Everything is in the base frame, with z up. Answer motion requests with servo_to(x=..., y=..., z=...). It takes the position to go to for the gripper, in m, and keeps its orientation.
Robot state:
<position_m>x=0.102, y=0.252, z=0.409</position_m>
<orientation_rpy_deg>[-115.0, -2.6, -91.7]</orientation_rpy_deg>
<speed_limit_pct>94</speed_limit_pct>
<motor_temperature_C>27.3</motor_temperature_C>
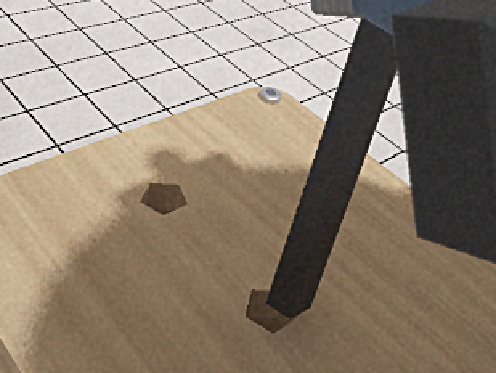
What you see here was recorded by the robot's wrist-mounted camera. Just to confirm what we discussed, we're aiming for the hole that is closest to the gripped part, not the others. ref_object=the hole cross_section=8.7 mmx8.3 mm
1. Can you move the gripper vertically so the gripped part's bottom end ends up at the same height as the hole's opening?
servo_to(x=0.102, y=0.252, z=0.407)
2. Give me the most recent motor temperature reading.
27.3 C
